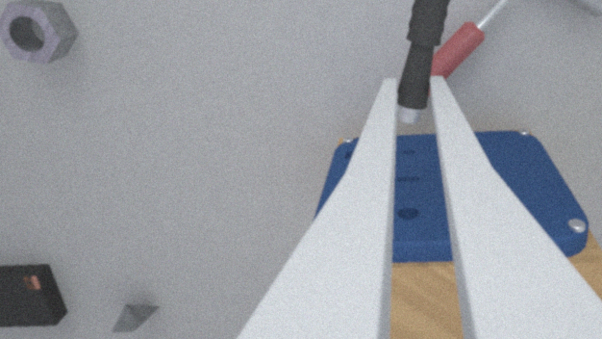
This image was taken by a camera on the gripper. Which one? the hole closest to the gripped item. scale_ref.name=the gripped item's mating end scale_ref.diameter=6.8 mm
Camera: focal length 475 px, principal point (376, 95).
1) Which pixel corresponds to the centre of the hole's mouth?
(408, 212)
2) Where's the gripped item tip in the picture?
(407, 118)
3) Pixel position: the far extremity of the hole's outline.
(408, 206)
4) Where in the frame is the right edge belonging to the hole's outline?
(419, 212)
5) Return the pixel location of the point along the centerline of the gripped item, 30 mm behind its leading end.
(427, 20)
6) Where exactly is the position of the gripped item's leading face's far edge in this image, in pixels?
(407, 114)
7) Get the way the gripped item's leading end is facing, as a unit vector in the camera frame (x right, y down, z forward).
[-0.16, 0.92, 0.36]
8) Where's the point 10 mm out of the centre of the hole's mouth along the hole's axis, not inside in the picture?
(406, 186)
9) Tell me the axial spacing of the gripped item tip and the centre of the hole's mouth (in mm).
35.5 mm
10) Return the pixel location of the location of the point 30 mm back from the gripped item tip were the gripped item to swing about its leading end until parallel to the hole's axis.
(401, 18)
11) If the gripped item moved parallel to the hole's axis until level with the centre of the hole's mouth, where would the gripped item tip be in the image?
(413, 220)
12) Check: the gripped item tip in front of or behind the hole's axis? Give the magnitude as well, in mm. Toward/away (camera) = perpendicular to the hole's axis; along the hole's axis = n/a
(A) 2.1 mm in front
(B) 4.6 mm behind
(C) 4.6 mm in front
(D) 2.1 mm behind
C
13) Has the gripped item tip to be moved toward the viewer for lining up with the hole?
no
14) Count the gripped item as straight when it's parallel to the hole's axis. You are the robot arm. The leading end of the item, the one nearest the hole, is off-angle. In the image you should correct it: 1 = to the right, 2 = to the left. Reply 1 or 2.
1
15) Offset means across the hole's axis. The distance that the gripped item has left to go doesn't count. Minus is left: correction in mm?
-1.4 mm
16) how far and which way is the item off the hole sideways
1.4 mm right
